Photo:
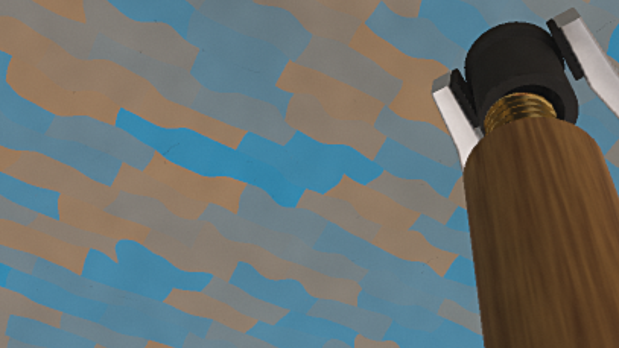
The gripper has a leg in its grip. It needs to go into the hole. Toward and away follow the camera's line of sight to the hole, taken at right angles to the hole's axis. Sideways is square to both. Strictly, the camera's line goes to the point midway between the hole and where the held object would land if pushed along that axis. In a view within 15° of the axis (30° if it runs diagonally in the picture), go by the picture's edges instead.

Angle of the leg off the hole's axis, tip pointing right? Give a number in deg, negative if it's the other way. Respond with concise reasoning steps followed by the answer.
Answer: Tip at (519, 121)
50 mm back along its center line: (559, 288)
If it were straight, that would be at (568, 289)
The difference has a component of 8.2 px left
At about 6.78 px/mm, that's 8.2 / 6.78 = 1.2 mm
Its rear end leans asin(1.2 / 50) = 1° that way, so its tip points right
Answer: 1
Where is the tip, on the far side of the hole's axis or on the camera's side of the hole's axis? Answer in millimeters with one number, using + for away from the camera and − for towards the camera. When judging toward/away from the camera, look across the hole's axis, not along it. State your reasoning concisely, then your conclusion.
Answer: Tip at (519, 121), hole at (528, 116)
Gap along the axis ≈ 11.7 mm
Pushed straight in, it lands at (512, 96)
Its miss has a component of 23.0 px towards the camera
Scale that way ≈ 3.52 px/mm
Offset = 23.0 / 3.52 = 6.5 mm
Answer: -6.5
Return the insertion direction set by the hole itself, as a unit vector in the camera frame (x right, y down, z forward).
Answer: [0.10, -0.53, 0.84]
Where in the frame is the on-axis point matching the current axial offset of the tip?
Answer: (536, 141)
